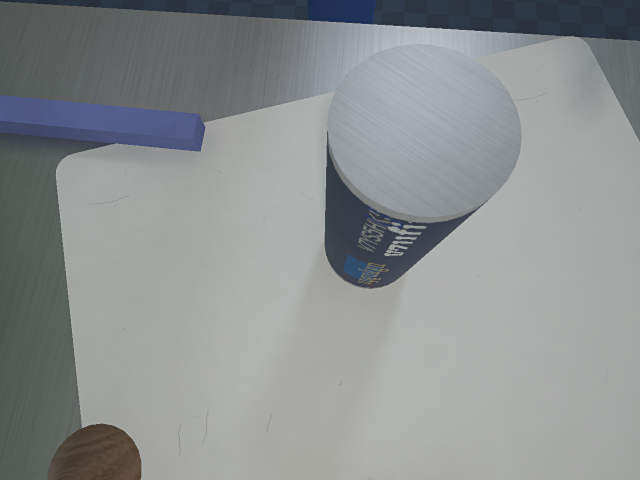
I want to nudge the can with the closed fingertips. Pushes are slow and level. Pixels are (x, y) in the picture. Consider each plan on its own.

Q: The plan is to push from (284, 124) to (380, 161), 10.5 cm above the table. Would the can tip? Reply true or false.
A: true

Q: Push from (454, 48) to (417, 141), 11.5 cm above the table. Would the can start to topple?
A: Yes
